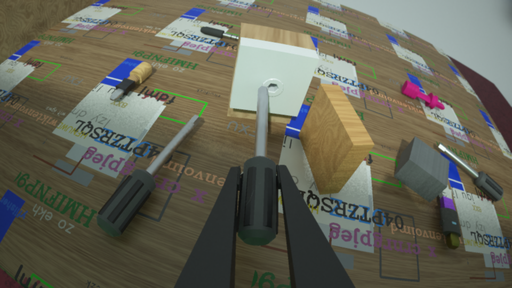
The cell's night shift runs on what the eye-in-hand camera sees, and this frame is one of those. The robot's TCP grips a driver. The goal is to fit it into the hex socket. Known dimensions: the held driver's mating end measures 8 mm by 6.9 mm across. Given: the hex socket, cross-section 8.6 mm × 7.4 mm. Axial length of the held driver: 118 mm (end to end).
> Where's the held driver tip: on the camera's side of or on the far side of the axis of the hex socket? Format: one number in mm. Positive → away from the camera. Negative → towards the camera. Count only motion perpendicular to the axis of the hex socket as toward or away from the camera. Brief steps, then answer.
Tip at (263, 89), hex socket at (272, 88)
Gap along the axis ≈ 2.6 mm
Pushed straight in, it lands at (263, 87)
Its miss has a component of 1.7 px towards the camera
Scale that way ≈ 1.04 px/mm
Offset = 1.7 / 1.04 = 1.6 mm
Answer: -1.6
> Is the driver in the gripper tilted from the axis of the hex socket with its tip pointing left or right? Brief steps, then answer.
Tip at (263, 89)
50 mm back along its center line: (261, 138)
If it were straight, that would be at (266, 136)
The difference has a component of 5.6 px left
At about 1.58 px/mm, that's 5.6 / 1.58 = 3.5 mm
Its rear end leans asin(3.5 / 50) = 4° that way, so its tip points right
Answer: right
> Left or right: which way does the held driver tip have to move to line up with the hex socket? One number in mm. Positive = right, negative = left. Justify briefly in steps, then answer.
Tip at (263, 89), hex socket at (272, 88)
Gap along the axis ≈ 2.6 mm
Pushed straight in, it lands at (263, 87)
Its miss has a component of 9.6 px left
Scale that way ≈ 1.29 px/mm
Offset = 9.6 / 1.29 = 7.4 mm
Answer: 7.4
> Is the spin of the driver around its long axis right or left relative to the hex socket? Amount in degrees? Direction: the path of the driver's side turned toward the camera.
Can't tell exactly from this view: somewhere between 23° left and 6° right. I'd look again from closer, or from another side.
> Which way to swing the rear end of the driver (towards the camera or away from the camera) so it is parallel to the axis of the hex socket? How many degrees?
towards, 1°
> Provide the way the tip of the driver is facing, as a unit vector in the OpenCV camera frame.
[0.04, -0.76, 0.65]
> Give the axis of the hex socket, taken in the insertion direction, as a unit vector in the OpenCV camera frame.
[-0.03, -0.74, 0.68]
